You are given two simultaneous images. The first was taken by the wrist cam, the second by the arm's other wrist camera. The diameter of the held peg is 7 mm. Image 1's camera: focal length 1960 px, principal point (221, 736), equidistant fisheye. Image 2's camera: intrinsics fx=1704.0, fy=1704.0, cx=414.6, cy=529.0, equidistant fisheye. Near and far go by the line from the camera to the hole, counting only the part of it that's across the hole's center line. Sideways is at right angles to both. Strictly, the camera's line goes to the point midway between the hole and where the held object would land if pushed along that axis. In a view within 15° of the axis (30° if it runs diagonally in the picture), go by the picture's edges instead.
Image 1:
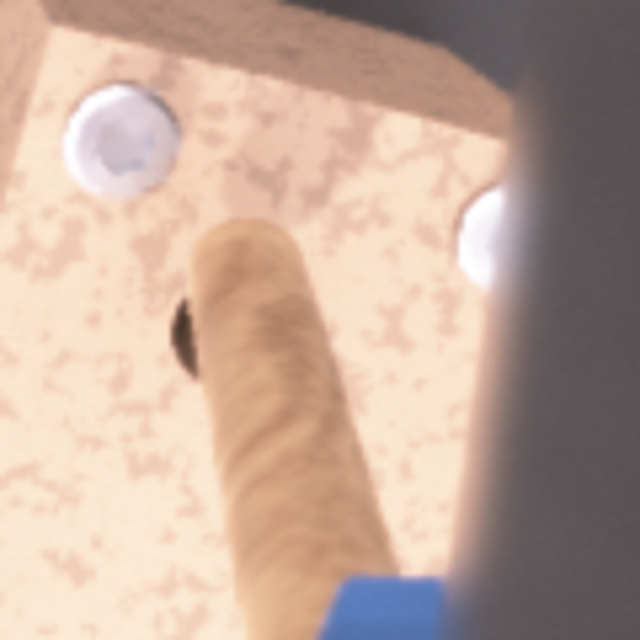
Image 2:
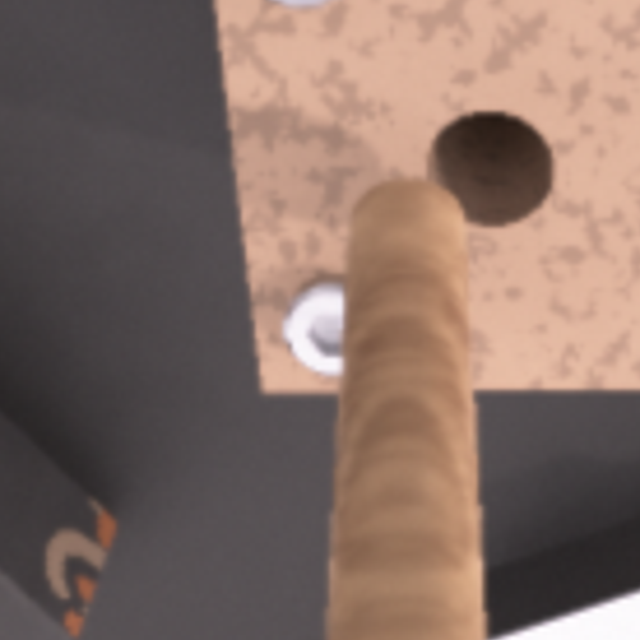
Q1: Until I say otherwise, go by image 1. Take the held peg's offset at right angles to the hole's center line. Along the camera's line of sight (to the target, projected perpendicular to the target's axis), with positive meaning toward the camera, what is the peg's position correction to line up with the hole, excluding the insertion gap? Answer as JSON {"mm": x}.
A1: {"mm": -4.6}
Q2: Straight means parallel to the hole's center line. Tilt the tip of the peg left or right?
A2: Left
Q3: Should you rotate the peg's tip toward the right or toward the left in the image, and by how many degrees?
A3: Toward the left, 8°
